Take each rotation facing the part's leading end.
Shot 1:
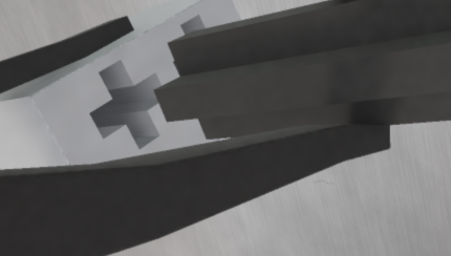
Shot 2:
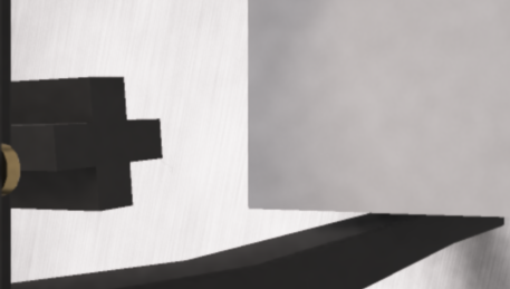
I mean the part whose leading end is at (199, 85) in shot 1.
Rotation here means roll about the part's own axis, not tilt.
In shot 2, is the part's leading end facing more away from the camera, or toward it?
toward
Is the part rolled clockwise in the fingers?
yes
